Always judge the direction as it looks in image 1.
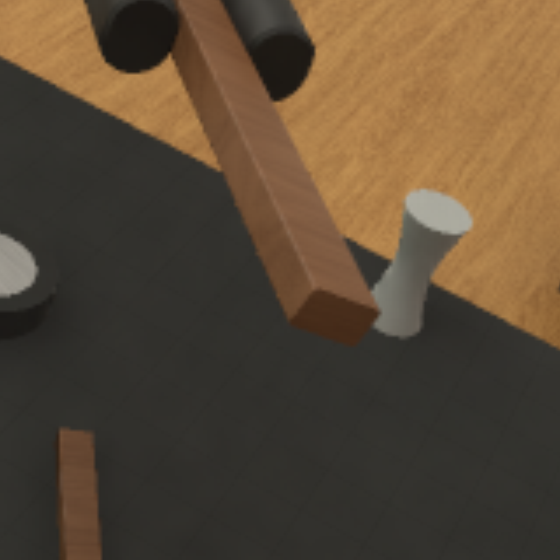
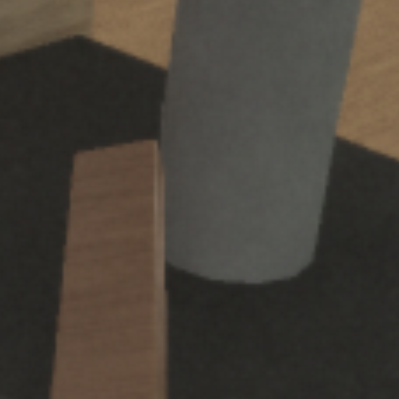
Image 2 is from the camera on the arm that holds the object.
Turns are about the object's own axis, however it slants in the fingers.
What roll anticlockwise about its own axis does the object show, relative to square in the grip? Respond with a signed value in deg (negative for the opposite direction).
-12
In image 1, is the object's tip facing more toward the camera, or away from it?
toward
